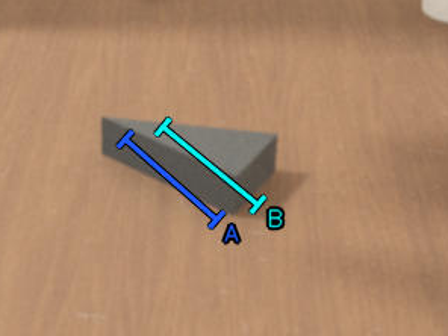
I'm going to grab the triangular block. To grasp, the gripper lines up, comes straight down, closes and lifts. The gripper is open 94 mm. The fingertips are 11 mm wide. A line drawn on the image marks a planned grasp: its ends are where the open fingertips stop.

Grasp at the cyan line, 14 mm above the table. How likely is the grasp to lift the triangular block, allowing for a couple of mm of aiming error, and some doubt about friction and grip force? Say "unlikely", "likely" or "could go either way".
likely
